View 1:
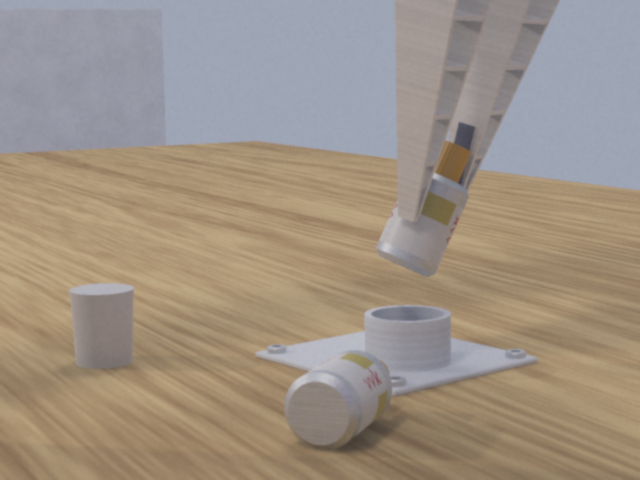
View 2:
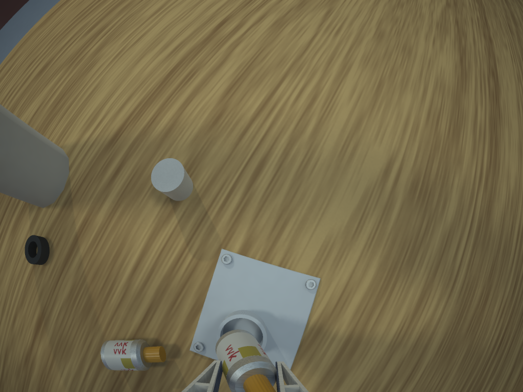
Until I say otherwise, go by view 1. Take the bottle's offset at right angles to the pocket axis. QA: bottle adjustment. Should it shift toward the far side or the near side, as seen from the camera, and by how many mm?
Far side, 1.3 mm

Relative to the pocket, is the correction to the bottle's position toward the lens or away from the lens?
Away from the lens

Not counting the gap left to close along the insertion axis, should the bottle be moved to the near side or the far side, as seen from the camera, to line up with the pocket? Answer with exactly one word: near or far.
far

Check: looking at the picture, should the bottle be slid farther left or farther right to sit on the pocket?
Farther right

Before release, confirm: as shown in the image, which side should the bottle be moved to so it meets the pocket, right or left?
Right

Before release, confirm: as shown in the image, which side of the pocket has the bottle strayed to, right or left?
Left

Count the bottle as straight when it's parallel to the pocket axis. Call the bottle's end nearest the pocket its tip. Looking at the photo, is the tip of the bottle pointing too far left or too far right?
It's pointing too far left.

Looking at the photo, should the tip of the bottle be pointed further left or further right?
It should be pointed further right.

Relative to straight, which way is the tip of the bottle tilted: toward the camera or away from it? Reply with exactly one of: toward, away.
toward

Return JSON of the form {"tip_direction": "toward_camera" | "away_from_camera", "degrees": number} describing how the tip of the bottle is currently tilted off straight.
{"tip_direction": "toward_camera", "degrees": 10}

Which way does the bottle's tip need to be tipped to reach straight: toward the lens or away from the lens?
Away from the lens, by 10°.
